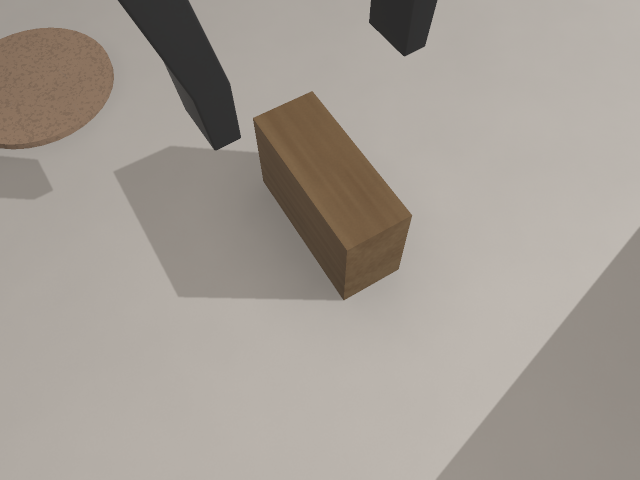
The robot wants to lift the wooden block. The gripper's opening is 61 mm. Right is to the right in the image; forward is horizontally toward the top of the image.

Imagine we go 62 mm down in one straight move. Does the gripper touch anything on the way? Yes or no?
No
